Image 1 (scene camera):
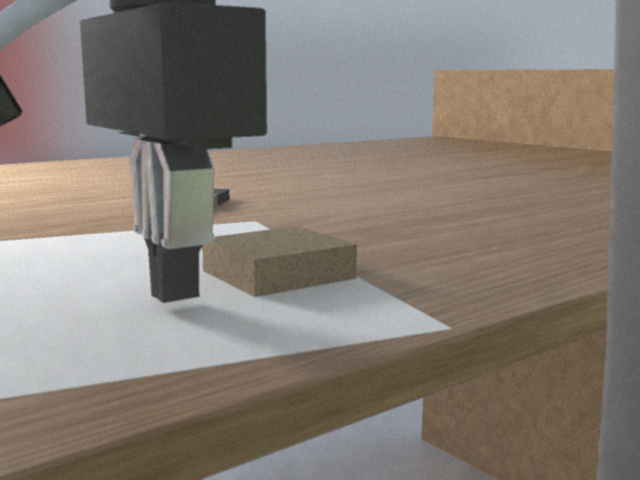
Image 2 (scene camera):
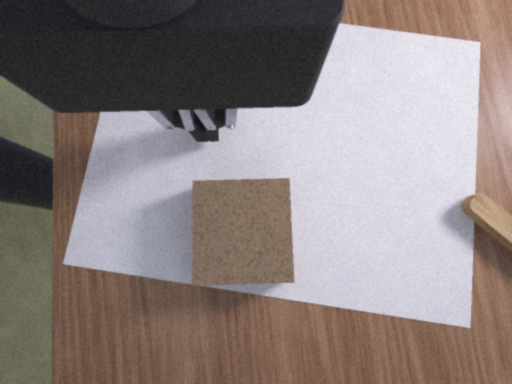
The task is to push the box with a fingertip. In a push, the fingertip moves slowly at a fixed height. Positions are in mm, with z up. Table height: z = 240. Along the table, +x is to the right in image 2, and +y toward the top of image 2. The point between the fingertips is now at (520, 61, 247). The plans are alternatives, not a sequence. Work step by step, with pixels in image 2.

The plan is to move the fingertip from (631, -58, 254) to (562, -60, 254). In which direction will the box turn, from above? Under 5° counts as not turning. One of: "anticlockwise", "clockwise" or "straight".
Center of mass: (242, 231)
Path: (345, 270) to (257, 273)
Looking along the push, its line passes 33 mm left of the center of mass.
Pushing on the left turns it clockwise.
Answer: clockwise

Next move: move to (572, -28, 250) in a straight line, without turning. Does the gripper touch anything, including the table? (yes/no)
Path of the gripper's tip: (207, 128) to (269, 232)
Height above the table: 7 mm to 10 mm
After 43 mm, a finger hits the box at (231, 179).
Answer: yes

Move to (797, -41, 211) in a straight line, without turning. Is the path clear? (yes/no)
Path of the gripper's tip: (207, 128) to (510, 247)
Height above the table: 7 mm to -29 mm
After 55 mm, a finger hits the table at (269, 139).
Answer: no

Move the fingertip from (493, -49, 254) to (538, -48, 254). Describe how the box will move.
Center of mass: (242, 231)
Path: (169, 258) to (225, 256)
Looking along the push, its line passes 20 mm right of the center of mass.
Pushing on the right turns it counterclockwise.
Answer: It slides, and turns counterclockwise by about 10° (seen from above).

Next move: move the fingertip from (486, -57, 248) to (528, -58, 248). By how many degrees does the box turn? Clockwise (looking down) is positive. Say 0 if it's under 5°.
Center of mass: (242, 231)
Path: (161, 268) to (213, 270)
Looking along the push, its line passes 31 mm right of the center of mass.
Pushing on the right turns it counterclockwise.
Answer: -15
